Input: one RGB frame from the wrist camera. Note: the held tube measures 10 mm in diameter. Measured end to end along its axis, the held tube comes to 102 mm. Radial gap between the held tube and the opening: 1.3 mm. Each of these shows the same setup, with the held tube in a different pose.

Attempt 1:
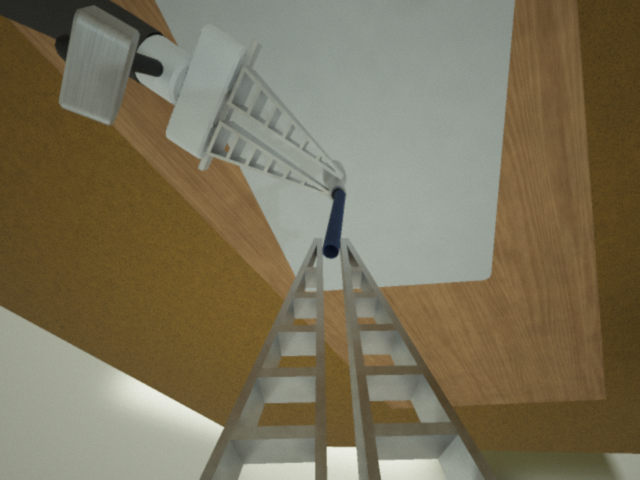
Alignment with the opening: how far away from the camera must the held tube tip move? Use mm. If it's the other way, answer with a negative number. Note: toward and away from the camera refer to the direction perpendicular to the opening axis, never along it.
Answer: -0.5

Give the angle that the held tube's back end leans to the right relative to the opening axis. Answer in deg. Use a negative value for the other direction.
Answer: -7

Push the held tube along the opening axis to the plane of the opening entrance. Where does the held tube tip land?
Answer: (340, 194)

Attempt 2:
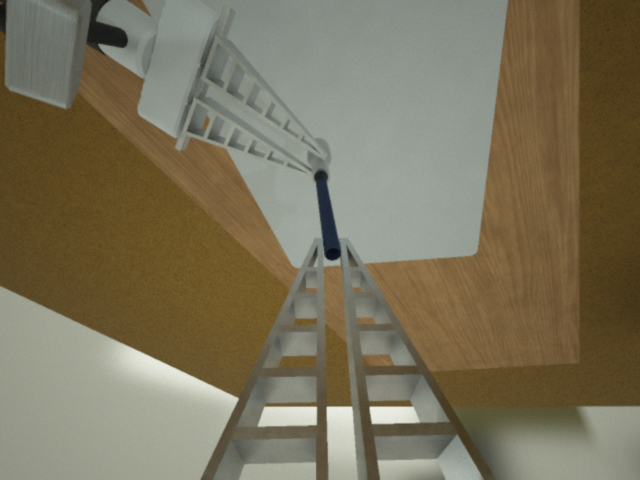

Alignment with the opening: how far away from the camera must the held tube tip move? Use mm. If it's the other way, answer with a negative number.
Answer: -5.2

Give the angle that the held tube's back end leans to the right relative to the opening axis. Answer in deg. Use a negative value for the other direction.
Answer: 2

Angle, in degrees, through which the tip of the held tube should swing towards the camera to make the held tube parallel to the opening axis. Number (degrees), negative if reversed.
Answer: -2

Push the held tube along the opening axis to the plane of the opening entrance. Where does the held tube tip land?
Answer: (321, 182)

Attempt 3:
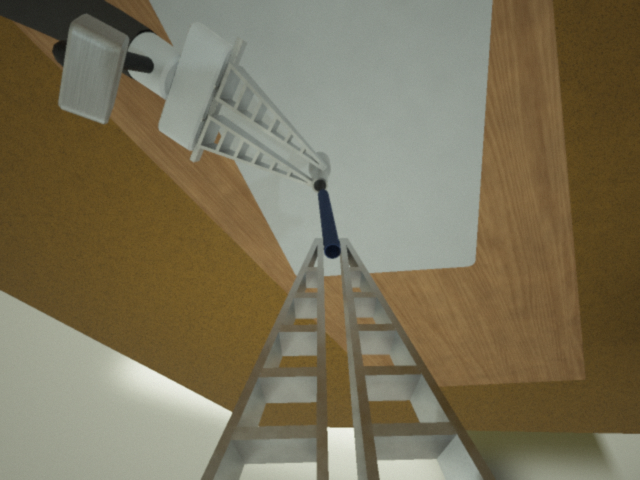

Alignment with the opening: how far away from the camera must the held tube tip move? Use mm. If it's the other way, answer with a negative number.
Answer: -0.8

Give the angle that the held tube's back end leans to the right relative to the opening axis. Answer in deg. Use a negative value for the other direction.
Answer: 2

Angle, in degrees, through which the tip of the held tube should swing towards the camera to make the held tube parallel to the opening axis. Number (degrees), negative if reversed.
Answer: 2

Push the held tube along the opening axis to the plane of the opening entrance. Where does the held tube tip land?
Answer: (322, 186)

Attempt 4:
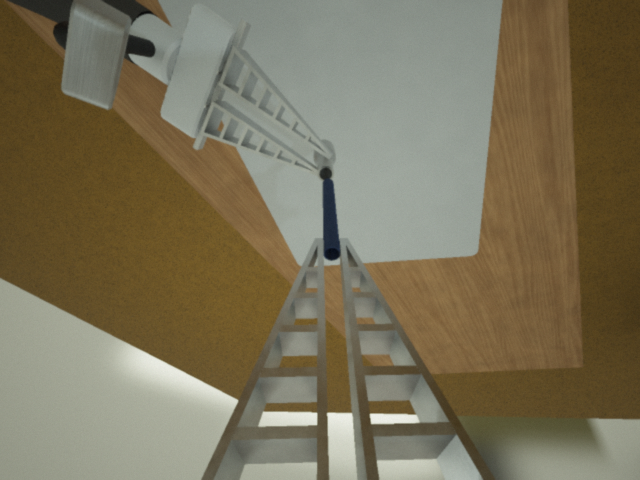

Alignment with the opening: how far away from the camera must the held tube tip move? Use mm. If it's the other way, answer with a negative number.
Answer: -0.6

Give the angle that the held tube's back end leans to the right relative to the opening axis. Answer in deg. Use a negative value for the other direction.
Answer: -1

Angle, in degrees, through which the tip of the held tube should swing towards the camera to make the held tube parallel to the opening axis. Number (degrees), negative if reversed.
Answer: -2

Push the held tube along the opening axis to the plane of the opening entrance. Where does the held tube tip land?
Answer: (327, 174)

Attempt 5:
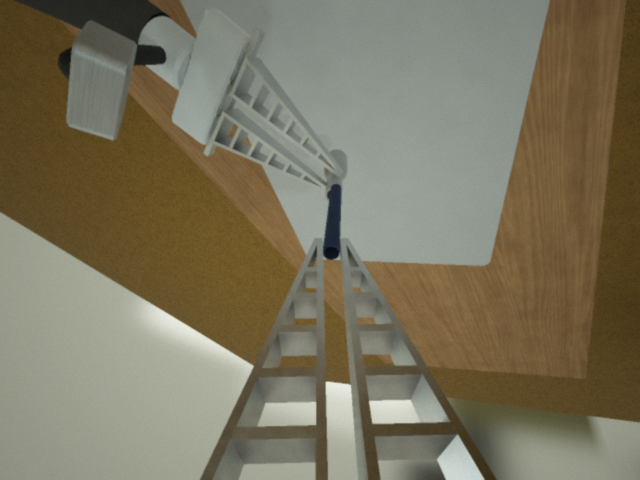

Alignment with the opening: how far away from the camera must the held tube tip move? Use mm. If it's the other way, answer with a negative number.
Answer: 10.4

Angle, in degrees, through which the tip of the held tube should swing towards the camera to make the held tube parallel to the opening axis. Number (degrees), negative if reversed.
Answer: 6

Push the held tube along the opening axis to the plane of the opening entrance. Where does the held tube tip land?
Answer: (336, 185)

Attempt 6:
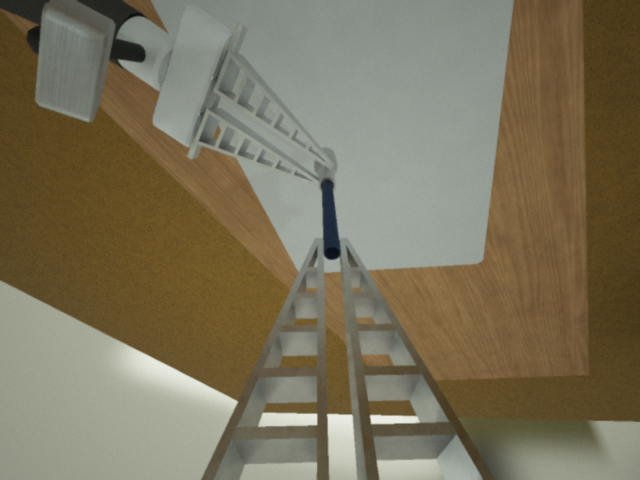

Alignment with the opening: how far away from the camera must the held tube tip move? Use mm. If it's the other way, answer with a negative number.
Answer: 0.0

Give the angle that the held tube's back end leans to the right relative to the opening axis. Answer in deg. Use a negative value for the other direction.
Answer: 0

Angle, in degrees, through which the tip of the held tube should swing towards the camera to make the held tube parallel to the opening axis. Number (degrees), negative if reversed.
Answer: 0

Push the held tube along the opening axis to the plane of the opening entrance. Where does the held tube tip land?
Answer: (327, 186)

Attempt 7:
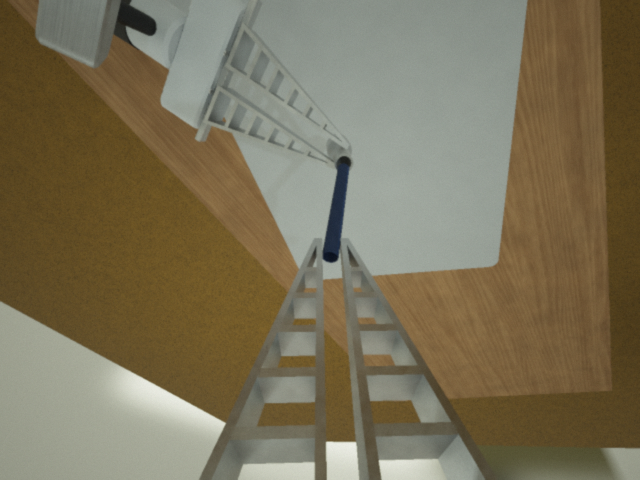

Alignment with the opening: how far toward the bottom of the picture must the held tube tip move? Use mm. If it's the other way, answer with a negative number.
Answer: -4.2

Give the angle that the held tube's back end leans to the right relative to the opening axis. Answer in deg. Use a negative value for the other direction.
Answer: -8

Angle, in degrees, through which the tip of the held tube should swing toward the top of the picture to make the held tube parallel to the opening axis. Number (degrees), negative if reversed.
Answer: -16

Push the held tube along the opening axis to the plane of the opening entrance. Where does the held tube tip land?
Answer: (343, 168)

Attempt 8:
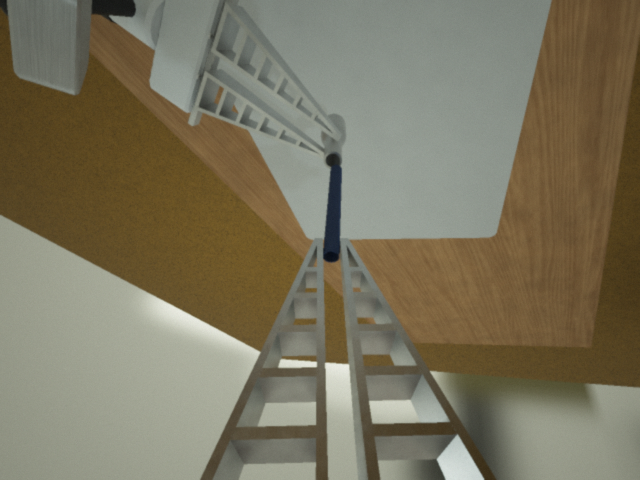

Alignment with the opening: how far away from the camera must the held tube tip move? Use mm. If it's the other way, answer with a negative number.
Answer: -6.2

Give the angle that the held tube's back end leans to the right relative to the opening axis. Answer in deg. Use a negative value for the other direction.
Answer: -1

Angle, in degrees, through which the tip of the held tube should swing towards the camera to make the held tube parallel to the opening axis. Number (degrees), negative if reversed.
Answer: -3

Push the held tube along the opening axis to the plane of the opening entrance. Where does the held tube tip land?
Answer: (336, 167)
